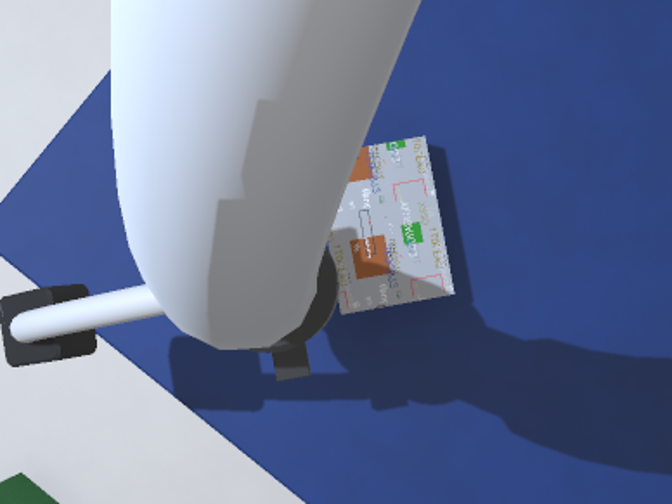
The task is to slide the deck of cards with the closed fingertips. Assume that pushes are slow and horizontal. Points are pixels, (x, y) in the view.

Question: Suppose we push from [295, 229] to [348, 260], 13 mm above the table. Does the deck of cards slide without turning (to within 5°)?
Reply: No.
